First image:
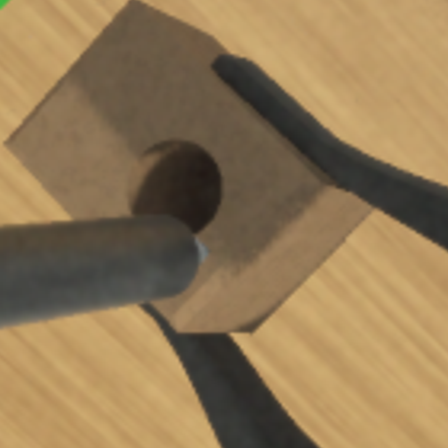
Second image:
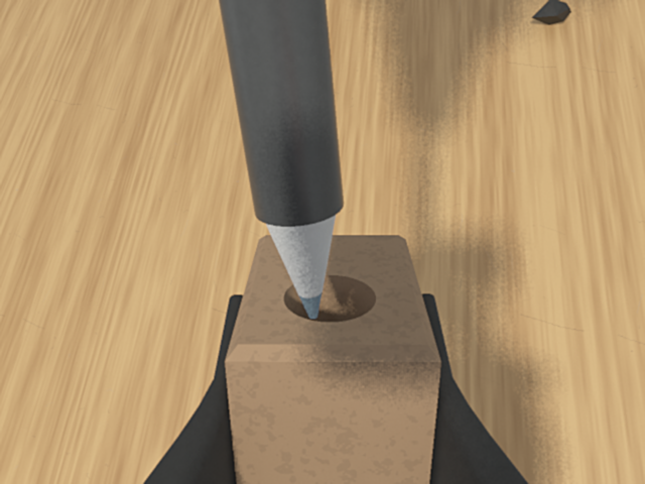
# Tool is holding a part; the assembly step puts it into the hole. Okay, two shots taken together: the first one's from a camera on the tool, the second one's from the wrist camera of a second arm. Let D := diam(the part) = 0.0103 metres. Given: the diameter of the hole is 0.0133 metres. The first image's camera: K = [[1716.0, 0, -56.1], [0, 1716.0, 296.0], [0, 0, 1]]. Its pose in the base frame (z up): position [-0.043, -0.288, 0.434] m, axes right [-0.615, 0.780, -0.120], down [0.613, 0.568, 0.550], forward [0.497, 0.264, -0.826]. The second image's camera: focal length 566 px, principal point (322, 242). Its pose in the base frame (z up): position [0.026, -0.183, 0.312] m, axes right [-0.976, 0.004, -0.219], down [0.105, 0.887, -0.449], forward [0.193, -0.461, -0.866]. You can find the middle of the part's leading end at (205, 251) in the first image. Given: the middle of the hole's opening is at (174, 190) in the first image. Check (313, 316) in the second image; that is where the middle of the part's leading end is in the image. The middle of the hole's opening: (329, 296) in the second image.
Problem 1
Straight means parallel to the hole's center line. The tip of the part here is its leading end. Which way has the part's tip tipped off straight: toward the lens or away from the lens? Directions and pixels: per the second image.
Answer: Away from the lens, by 2°.

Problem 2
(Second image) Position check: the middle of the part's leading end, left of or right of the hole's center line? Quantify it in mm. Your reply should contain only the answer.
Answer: 2.2 mm left

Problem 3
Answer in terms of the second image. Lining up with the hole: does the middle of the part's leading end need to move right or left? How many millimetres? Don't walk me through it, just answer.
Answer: 2.2 mm right

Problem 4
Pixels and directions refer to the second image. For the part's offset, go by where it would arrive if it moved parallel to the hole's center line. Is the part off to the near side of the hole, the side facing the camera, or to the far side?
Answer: near

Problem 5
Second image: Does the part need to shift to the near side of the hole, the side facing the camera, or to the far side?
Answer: far

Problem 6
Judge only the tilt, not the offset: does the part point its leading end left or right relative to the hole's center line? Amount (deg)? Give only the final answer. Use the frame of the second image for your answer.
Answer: 5° right

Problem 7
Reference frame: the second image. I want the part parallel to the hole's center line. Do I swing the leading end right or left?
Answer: left
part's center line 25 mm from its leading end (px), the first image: (125, 261)
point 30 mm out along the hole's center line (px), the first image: (83, 168)
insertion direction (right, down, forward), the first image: [0.47, 0.03, 0.88]
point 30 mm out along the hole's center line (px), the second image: (329, 82)
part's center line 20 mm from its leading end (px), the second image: (294, 166)
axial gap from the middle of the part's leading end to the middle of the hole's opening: 2.7 mm
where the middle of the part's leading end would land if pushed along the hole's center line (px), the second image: (313, 334)
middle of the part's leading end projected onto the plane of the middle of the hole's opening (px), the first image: (212, 252)
